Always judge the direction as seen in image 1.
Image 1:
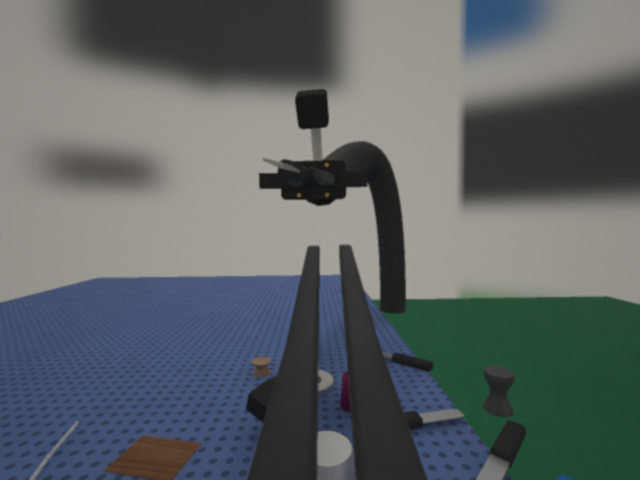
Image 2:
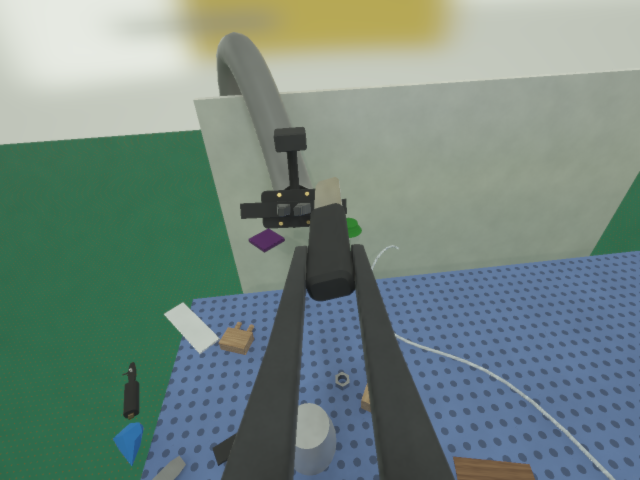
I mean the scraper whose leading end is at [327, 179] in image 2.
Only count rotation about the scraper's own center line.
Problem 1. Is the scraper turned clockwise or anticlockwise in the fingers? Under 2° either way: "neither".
Clockwise
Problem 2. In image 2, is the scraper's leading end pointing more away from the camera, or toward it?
Away
